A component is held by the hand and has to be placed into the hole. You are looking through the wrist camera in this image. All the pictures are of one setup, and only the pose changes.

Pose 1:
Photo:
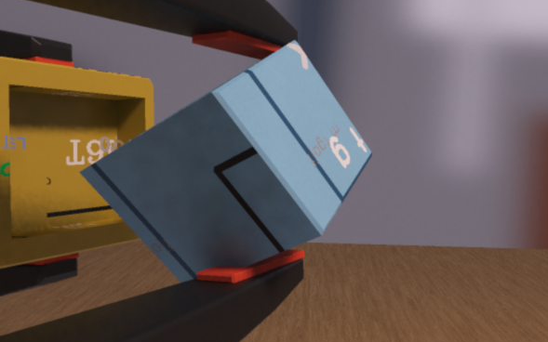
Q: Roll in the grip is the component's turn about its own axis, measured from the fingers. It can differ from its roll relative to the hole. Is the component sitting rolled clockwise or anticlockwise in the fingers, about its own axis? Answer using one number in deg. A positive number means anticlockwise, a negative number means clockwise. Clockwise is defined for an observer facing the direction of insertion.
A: 29

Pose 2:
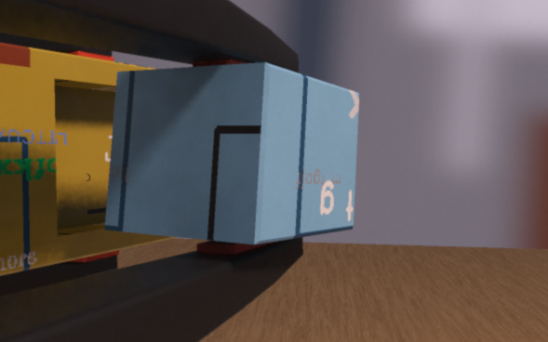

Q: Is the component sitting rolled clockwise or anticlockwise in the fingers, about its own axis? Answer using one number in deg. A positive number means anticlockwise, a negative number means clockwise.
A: -4

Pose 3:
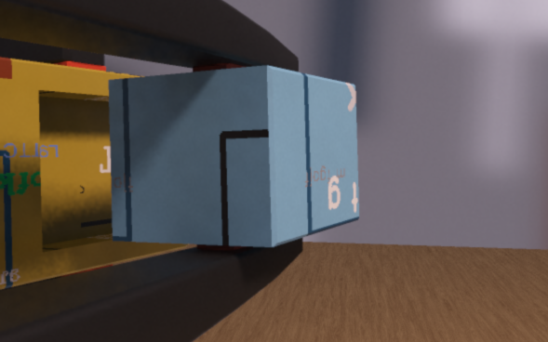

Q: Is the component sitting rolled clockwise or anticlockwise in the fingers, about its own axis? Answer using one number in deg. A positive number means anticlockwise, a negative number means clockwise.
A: 0

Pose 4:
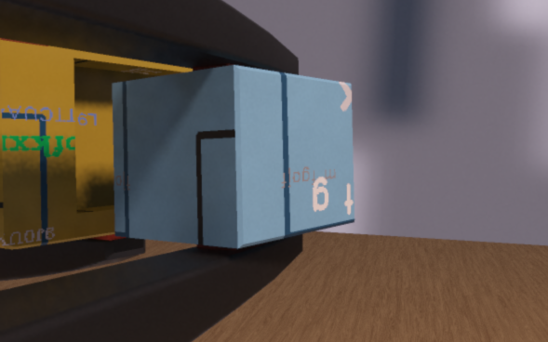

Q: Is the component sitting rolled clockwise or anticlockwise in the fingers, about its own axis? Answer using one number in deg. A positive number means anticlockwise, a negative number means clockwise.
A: 0

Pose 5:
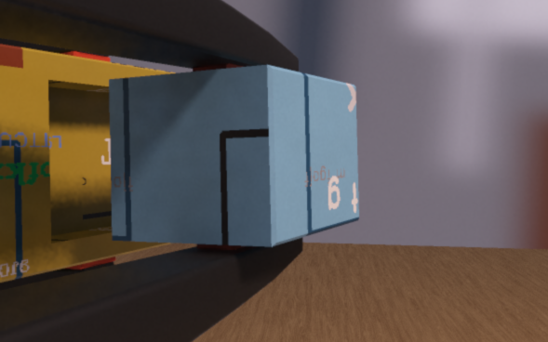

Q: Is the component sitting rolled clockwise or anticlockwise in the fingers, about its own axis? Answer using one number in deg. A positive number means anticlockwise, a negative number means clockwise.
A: 0

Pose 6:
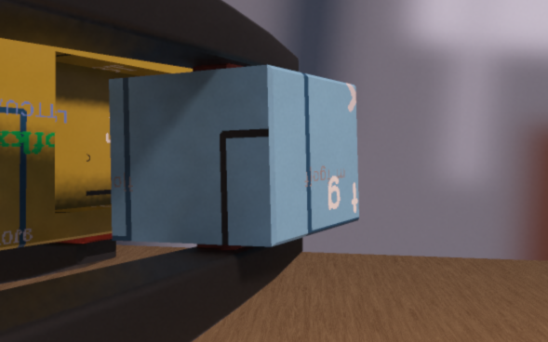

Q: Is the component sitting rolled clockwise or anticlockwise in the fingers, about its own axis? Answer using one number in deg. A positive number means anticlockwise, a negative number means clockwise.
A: 0

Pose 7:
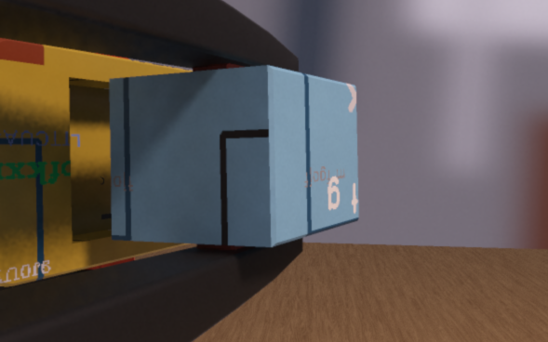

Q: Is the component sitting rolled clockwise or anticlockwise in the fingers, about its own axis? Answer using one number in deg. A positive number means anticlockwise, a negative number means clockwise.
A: 0

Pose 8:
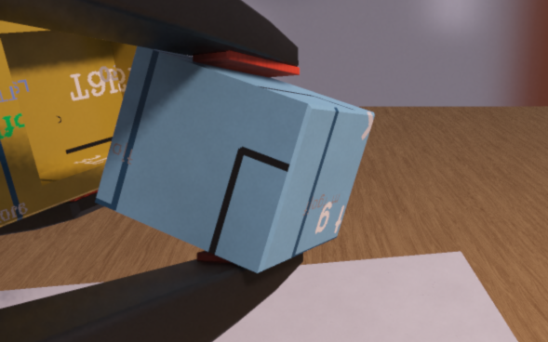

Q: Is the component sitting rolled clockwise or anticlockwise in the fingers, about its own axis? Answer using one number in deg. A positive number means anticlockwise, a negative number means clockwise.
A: 1
